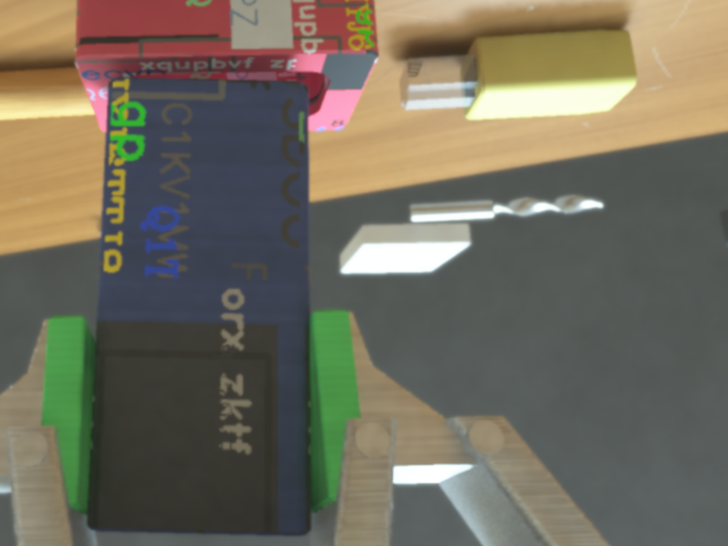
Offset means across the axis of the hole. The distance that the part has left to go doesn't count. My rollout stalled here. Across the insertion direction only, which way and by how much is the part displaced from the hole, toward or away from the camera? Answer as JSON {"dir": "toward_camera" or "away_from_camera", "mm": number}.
{"dir": "toward_camera", "mm": 7.6}
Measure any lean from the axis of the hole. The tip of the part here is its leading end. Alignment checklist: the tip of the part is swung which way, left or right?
right
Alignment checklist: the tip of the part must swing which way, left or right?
left
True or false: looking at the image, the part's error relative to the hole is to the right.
False
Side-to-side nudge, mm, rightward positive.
2.9 mm
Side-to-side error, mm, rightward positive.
-2.9 mm
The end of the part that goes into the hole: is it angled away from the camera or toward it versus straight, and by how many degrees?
Toward the camera, 3.2°
